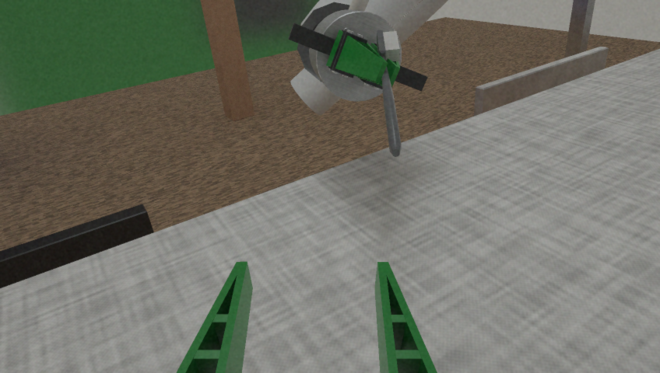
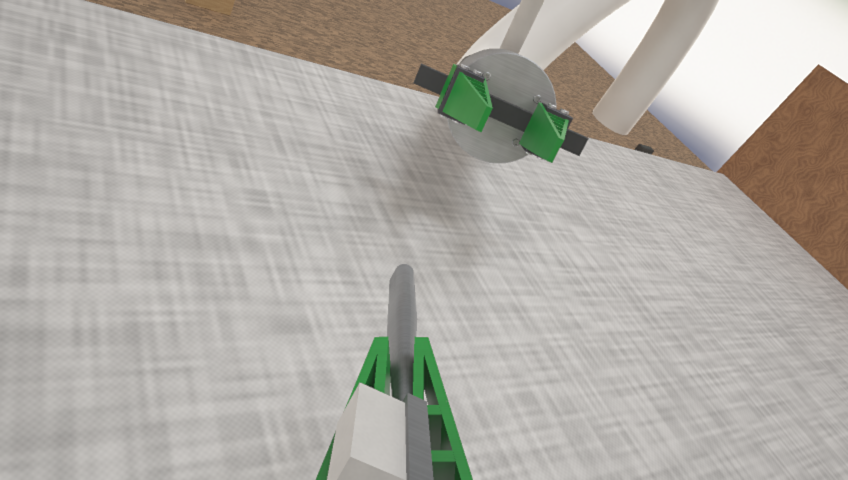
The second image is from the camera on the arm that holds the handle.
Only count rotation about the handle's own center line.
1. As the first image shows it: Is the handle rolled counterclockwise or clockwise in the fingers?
counterclockwise

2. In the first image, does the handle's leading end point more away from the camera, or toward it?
toward

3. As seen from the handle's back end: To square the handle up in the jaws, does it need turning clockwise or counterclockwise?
counterclockwise

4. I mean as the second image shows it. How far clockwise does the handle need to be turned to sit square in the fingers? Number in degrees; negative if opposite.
-28
